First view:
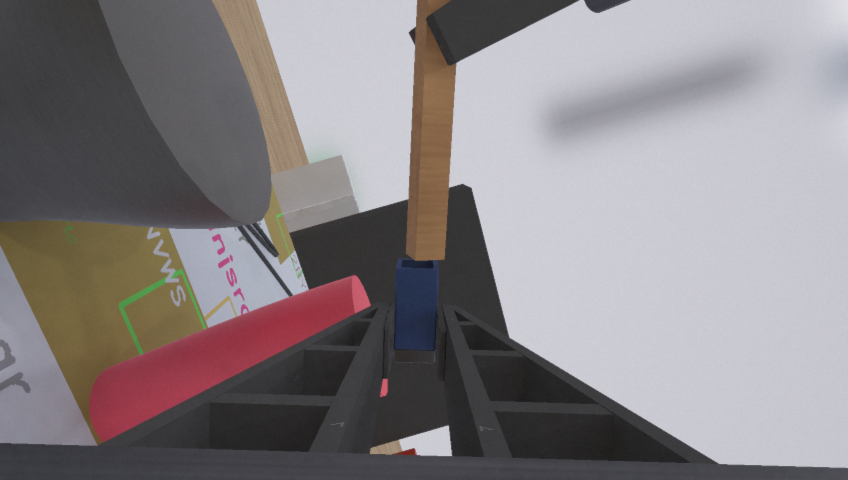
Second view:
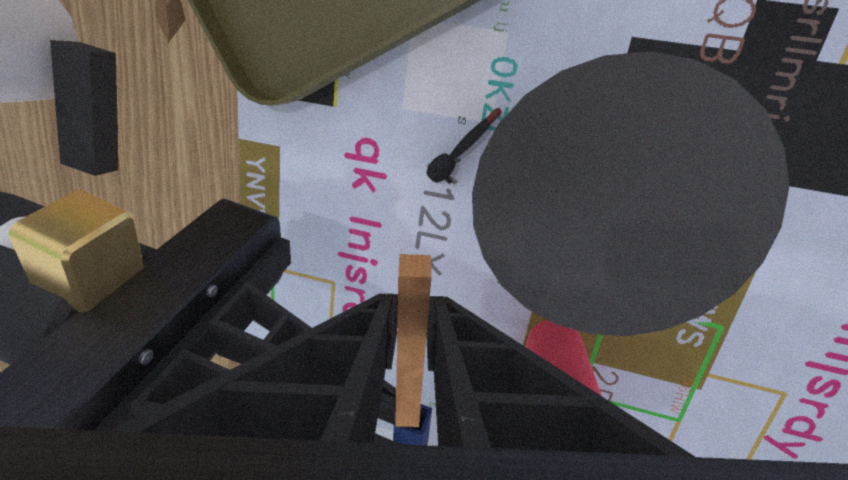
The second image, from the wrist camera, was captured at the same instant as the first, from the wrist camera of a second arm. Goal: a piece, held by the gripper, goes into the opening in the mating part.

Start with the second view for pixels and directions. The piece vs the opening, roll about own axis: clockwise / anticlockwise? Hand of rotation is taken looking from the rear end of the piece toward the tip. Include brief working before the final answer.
Across its tip, its midline runs from (395, 415) to (418, 415)
Matched to the opening, that would run from (396, 411) to (418, 419)
So it's rolled about 20° anticlockwise
Final answer: Anticlockwise
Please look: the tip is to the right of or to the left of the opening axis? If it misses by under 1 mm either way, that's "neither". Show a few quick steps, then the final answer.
Tip at (407, 415), opening at (413, 416)
Gap along the axis ≈ 2.4 mm
Pushed straight in, it lands at (407, 419)
Its miss has a component of 5.8 px to the left
Scale that way ≈ 2.94 px/mm
Offset = 5.8 / 2.94 = 2.0 mm
Final answer: Left
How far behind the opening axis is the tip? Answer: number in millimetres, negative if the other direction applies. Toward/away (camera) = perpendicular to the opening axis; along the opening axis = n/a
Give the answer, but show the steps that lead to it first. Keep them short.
The second view: tip at (407, 415), opening at (413, 416)
The first view: tip at (424, 256), opening at (417, 263)
Let g be the gap along the axis, d the offset away from the second view's camera, and s the offset to the right in the second view
s ≈ -2.0 mm
In the second view it looks 0.1 mm out along the axis: 0.49 g + 0.87 d + 0.01 s = 0.1
In the first view it looks 1.9 mm out along the axis: 0.97 g - 0.07 d + 0.23 s = 1.9
Solving: g = 2.3 mm, d = -1.2 mm
Final answer: -1.2
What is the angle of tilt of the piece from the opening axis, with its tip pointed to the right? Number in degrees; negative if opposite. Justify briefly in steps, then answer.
Tip at (407, 415)
50 mm back along its center line: (412, 318)
If it were straight, that would be at (413, 316)
The difference has a component of 0.7 px to the left
At about 3.78 px/mm, that's 0.7 / 3.78 = 0.2 mm
Its rear end leans asin(0.2 / 50) = 0° that way
Final answer: 0
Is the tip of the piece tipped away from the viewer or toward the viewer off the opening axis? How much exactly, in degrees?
Away, 1°
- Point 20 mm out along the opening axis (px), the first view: (420, 186)
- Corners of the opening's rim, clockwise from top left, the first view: (402, 259), (432, 260), (433, 268), (401, 267)
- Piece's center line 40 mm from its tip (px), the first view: (433, 92)
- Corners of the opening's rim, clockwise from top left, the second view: (406, 402), (428, 409), (420, 431), (397, 422)
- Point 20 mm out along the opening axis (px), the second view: (415, 382)
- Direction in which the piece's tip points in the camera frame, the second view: [-0.05, 0.76, 0.64]
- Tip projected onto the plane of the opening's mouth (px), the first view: (424, 265)
